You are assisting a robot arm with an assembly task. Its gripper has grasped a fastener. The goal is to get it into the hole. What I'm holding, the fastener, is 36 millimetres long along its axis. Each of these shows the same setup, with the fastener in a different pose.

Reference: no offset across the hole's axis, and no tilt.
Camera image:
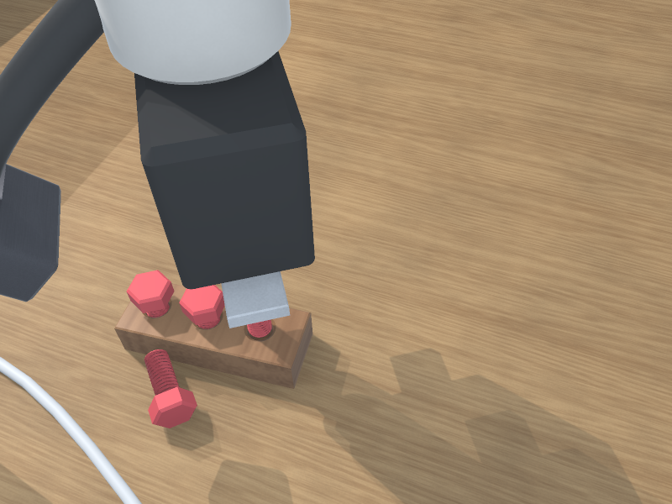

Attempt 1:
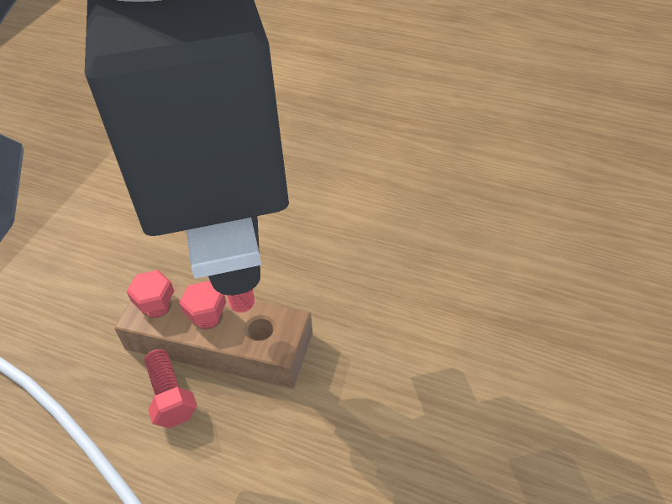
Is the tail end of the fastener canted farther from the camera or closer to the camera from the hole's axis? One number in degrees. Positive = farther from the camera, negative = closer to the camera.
-3
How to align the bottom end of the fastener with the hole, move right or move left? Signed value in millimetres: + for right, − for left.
5.8
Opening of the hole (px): (260, 328)

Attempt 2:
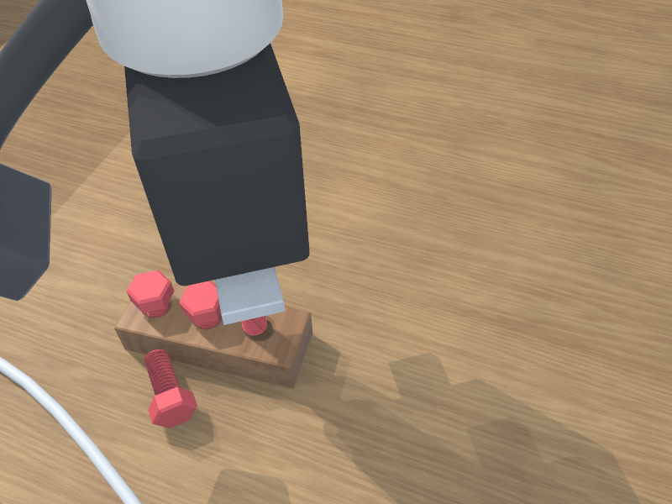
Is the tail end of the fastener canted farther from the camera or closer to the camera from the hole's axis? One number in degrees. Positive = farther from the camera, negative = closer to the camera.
0
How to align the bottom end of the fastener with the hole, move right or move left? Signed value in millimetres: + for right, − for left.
2.2
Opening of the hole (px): (260, 328)
